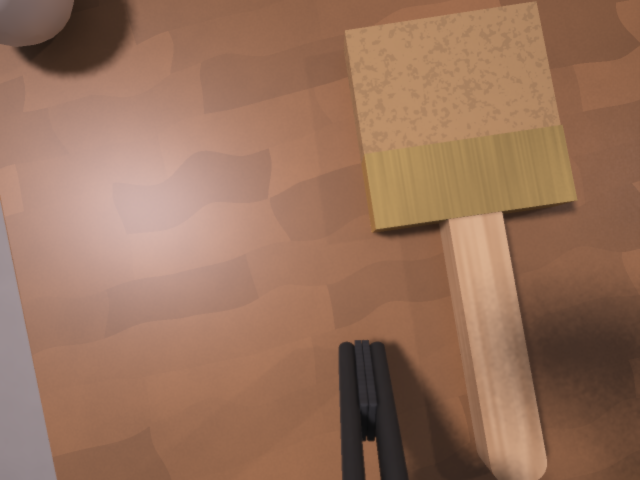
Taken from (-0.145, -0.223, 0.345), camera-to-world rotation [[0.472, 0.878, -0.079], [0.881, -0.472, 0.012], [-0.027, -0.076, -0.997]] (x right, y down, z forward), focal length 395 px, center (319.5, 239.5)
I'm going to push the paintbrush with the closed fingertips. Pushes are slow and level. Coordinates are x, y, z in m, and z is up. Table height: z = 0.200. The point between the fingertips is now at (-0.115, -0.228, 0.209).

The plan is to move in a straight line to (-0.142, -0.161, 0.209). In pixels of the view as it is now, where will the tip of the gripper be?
(494, 193)

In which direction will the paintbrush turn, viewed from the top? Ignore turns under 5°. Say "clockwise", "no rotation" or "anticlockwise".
anticlockwise

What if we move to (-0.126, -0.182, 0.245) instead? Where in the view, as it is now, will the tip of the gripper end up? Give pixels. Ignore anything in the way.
(513, 258)
